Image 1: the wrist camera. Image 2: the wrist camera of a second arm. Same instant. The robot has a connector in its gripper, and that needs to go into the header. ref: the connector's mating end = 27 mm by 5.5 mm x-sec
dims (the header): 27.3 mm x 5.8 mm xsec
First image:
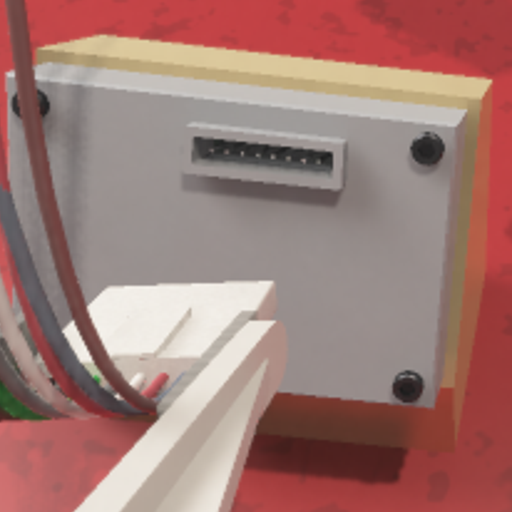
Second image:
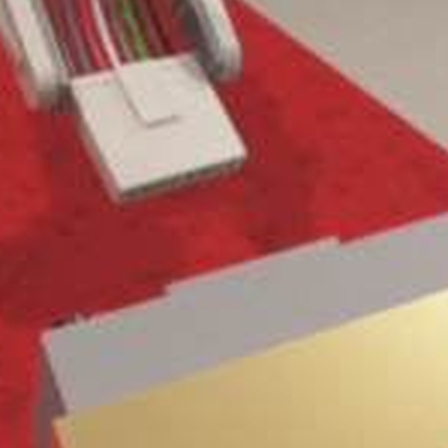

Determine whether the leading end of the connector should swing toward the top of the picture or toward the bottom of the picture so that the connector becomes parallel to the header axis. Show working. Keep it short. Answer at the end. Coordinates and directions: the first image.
Leading end at (193, 298)
20 mm back along its center line: (141, 363)
If it were straight, that would be at (128, 359)
The difference has a component of 5.2 px toward the bottom of the picture
At about 6.45 px/mm, that's 5.2 / 6.45 = 0.8 mm
Its rear end leans asin(0.8 / 20) = 2° that way, so its leading end points toward the top of the picture
Answer: Down
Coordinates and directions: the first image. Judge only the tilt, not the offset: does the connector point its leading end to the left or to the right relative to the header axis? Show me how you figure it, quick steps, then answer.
Leading end at (193, 298)
20 mm back along its center line: (141, 363)
If it were straight, that would be at (128, 359)
The difference has a component of 11.6 px to the right
At about 7.01 px/mm, that's 11.6 / 7.01 = 1.7 mm
Its rear end leans asin(1.7 / 20) = 5° that way, so its leading end points to the left
Answer: Left
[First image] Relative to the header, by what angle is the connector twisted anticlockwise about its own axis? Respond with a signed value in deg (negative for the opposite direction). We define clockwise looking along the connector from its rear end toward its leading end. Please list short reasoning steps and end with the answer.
Across its leading end, its midline runs from (109, 301) to (276, 295)
Matched to the header, that would run from (108, 292) to (277, 303)
So it's rolled about 7° anticlockwise
Answer: 7
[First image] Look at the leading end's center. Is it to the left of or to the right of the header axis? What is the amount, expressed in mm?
Left, 2.9 mm
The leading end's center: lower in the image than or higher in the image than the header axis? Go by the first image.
Lower
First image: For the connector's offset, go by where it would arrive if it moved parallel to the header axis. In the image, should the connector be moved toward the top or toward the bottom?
Top
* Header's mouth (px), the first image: (262, 158)
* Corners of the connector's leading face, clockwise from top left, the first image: (106, 286), (275, 280), (278, 309), (111, 316)
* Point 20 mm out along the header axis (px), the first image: (217, 189)
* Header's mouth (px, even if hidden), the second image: (247, 271)
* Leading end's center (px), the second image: (182, 179)
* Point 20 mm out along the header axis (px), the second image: (205, 167)
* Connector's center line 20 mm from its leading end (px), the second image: (137, 91)
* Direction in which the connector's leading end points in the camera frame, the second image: [0.46, 0.86, -0.21]
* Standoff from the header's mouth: 26.2 mm
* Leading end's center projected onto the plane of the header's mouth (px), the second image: (232, 305)
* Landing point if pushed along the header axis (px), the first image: (254, 241)
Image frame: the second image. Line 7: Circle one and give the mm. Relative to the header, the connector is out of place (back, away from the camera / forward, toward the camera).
Back, away from the camera, 16.6 mm
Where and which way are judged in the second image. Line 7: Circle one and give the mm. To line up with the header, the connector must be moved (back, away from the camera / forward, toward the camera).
Forward, toward the camera, 16.6 mm
